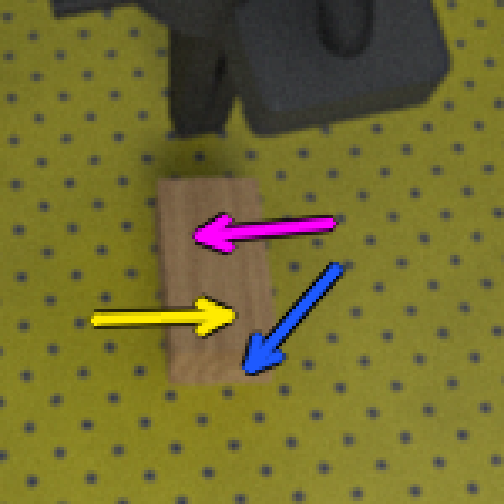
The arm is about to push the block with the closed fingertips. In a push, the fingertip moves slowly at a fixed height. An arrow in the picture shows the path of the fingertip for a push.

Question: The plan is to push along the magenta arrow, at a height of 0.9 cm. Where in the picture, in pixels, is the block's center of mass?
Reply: (213, 279)

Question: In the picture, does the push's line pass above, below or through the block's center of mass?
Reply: Above it

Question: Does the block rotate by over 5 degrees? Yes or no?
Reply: Yes
